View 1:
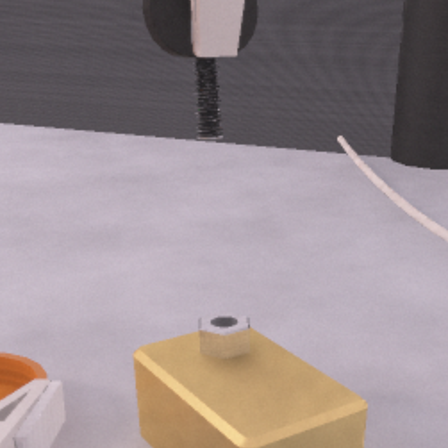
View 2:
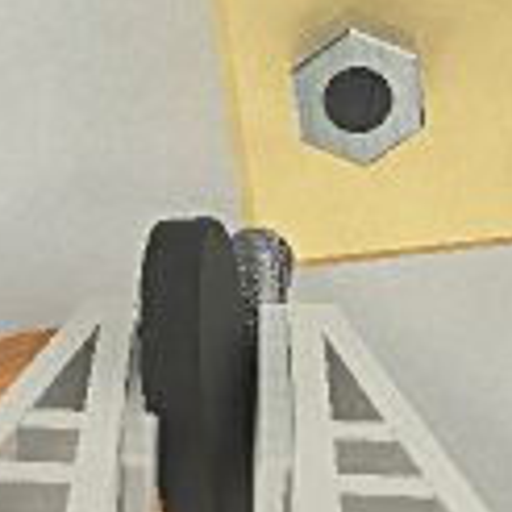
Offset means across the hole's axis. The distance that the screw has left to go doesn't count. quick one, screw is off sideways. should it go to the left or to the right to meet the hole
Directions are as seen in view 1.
to the right
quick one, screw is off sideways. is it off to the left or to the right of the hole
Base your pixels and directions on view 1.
to the left
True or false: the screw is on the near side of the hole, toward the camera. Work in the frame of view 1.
False
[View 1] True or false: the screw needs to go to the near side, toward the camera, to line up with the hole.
True
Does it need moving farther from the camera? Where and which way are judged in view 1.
No.
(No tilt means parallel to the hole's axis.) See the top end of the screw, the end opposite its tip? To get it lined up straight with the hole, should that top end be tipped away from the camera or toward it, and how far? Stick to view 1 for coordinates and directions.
Toward the camera, 5 degrees.
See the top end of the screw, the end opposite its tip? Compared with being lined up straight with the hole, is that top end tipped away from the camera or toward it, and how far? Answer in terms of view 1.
Away from the camera, 5 degrees.
